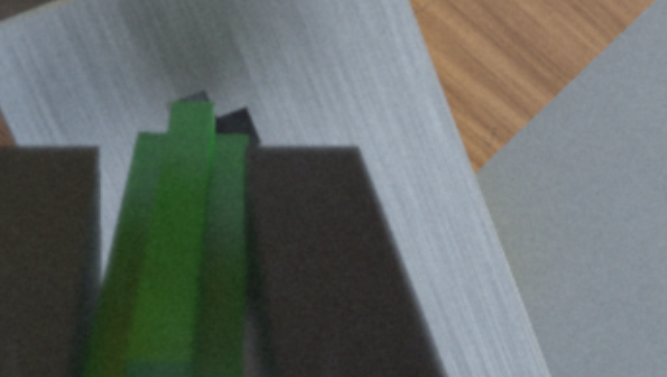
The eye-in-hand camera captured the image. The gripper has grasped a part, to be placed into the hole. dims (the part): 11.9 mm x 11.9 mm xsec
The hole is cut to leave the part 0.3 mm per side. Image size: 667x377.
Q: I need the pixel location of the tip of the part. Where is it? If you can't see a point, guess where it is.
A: [193, 152]
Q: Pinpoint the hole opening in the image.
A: [204, 143]
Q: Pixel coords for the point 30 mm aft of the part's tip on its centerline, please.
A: [172, 316]
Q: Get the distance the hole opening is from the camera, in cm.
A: 13.5 cm
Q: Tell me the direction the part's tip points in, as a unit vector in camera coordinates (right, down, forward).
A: [0.07, -0.27, 0.96]
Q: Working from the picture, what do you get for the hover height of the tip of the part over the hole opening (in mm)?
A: 10 mm
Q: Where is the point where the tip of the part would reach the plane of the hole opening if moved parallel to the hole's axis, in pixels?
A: [194, 116]
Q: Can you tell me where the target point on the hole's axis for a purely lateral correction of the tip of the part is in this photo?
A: [204, 180]
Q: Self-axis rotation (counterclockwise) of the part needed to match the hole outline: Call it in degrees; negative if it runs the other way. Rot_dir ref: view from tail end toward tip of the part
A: +22
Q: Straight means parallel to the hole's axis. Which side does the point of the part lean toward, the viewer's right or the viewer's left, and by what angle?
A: The viewer's right, 3°
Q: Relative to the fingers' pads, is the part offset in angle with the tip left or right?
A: right
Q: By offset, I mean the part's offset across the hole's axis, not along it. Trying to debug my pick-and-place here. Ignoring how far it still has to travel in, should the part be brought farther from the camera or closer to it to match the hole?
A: Farther
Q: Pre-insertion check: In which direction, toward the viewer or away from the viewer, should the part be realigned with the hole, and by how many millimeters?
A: Away from the viewer, 3 mm
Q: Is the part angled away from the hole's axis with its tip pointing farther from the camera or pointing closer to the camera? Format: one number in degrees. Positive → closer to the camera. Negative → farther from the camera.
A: +1
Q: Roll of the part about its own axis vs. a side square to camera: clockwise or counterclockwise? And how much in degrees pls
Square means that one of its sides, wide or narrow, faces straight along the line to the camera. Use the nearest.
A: counterclockwise, 6 deg
